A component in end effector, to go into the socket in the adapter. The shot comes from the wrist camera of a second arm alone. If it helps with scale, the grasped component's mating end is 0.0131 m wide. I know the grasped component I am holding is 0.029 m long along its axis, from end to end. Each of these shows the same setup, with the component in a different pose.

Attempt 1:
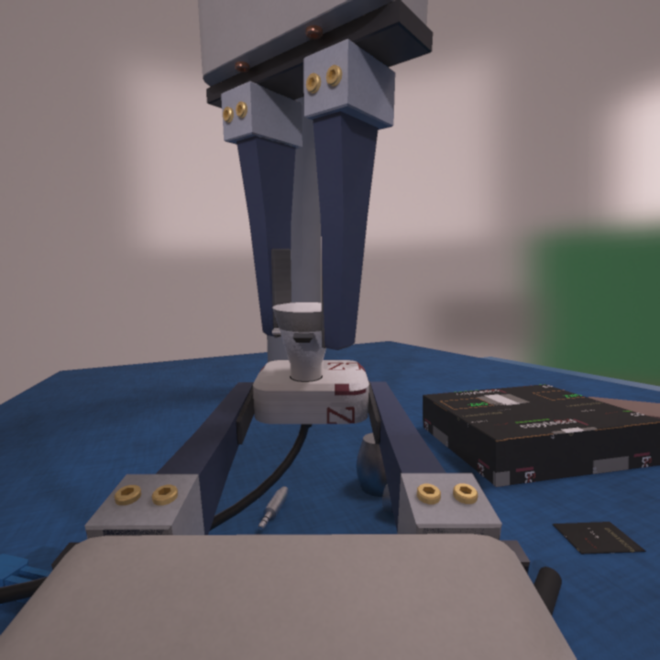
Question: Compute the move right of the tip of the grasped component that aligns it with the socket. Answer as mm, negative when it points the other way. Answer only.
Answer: 0
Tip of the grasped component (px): (306, 376)
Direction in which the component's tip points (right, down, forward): [0.00, 0.98, 0.21]

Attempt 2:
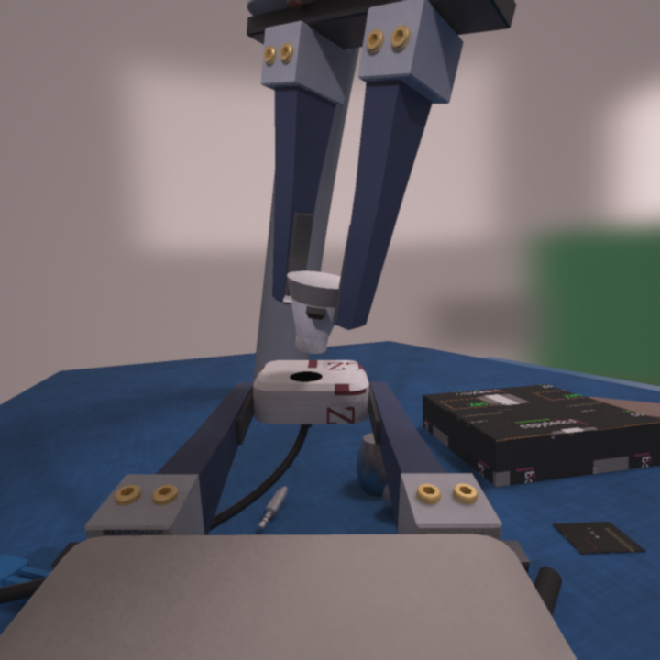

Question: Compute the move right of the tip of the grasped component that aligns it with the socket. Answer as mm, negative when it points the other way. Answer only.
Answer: -2
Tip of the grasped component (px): (310, 347)
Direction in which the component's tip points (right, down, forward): [-0.15, 0.93, 0.35]

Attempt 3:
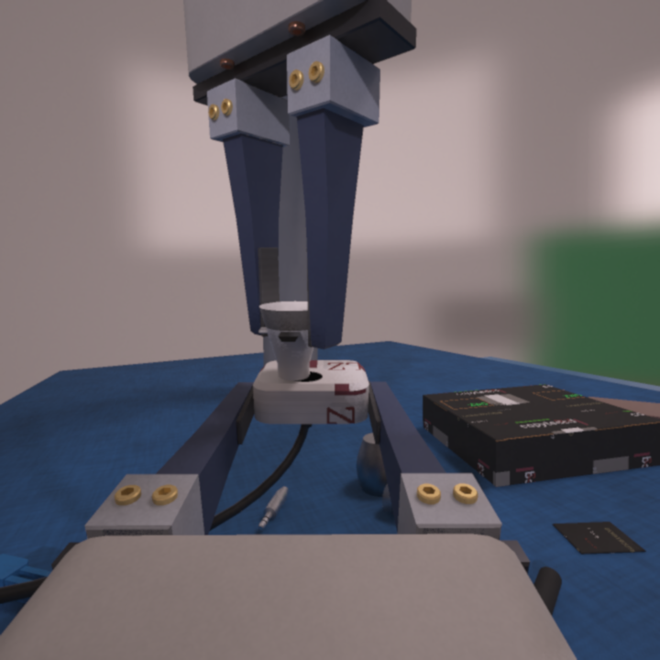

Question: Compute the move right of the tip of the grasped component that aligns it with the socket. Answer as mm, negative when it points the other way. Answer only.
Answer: 5
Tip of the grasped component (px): (293, 375)
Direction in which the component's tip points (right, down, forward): [0.00, 0.98, 0.21]

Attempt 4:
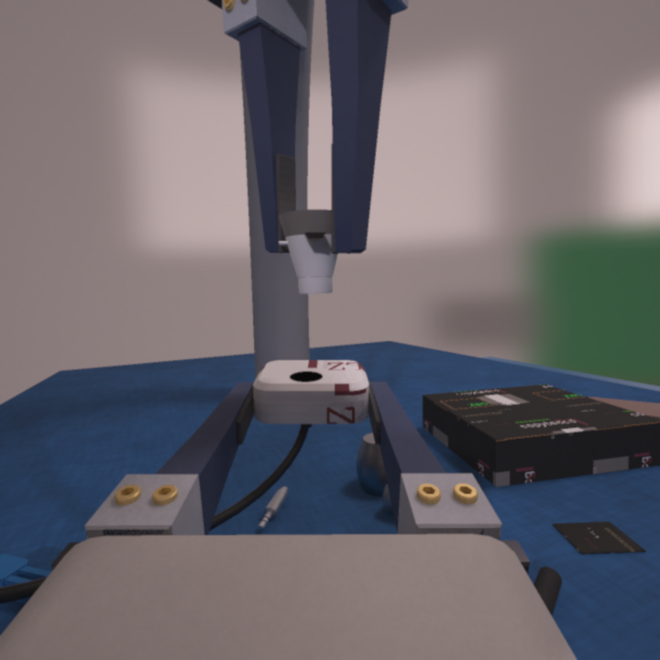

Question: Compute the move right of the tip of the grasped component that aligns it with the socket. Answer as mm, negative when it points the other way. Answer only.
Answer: -4
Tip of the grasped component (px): (315, 293)
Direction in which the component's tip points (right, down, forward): [0.03, 0.99, 0.13]

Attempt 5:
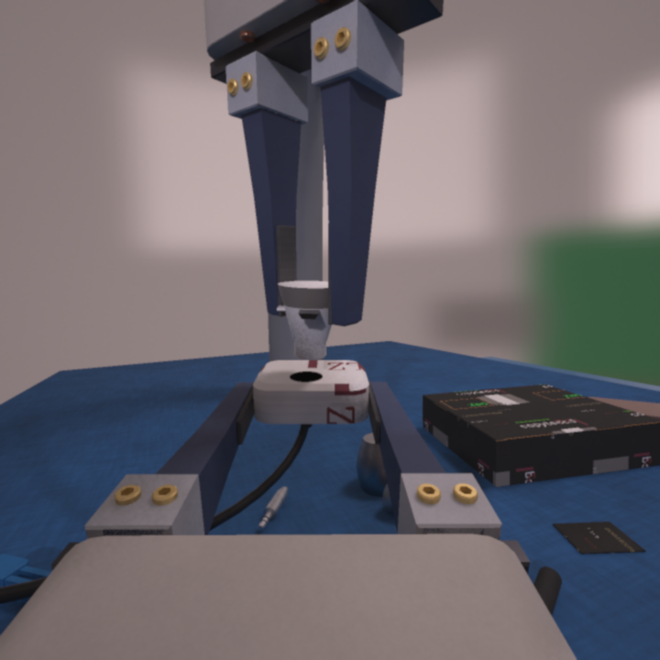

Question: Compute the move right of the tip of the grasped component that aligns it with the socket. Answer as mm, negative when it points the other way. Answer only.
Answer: -2
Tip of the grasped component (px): (310, 355)
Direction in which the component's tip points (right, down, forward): [-0.02, 0.97, 0.23]

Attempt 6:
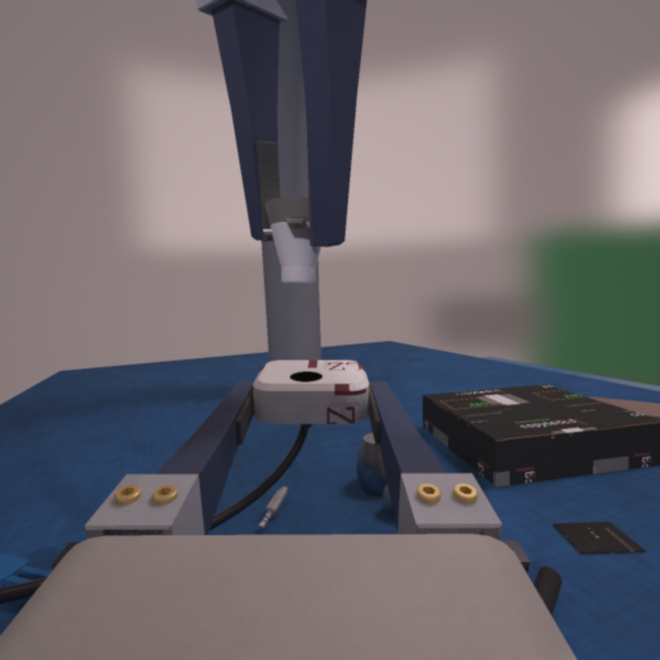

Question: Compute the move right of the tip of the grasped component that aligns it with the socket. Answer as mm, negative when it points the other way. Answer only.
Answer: 3
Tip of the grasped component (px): (298, 282)
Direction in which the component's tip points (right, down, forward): [-0.01, 1.00, 0.07]

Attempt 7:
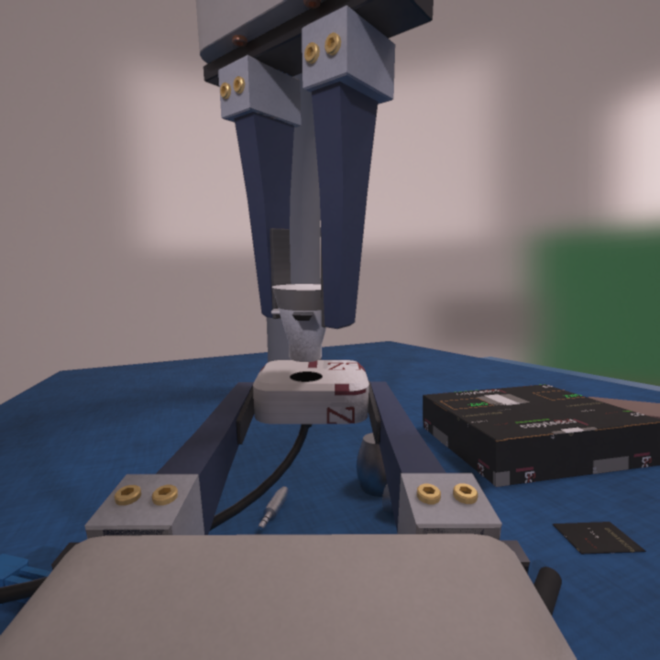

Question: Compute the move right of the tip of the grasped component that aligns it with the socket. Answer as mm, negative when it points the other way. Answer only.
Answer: 0
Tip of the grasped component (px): (305, 357)
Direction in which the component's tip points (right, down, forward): [-0.01, 0.98, 0.20]

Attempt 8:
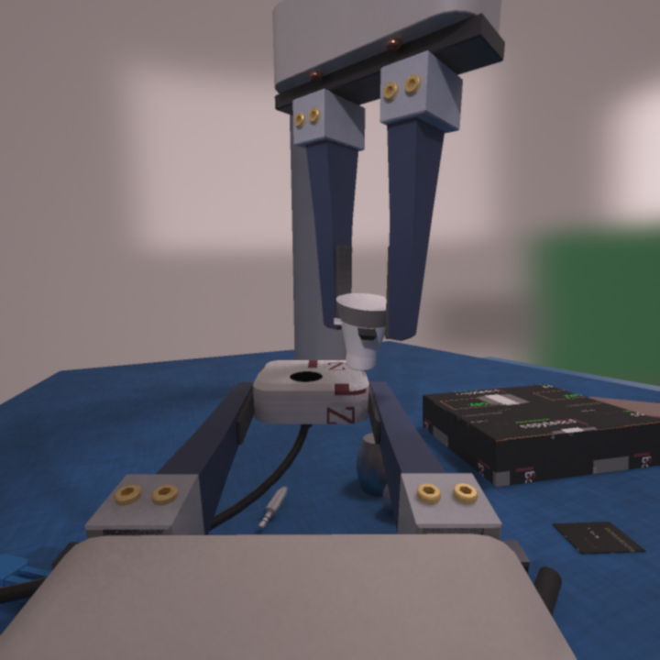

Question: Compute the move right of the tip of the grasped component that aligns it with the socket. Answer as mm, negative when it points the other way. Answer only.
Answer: -23
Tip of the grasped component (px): (360, 363)
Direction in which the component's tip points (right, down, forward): [-0.07, 0.94, 0.35]
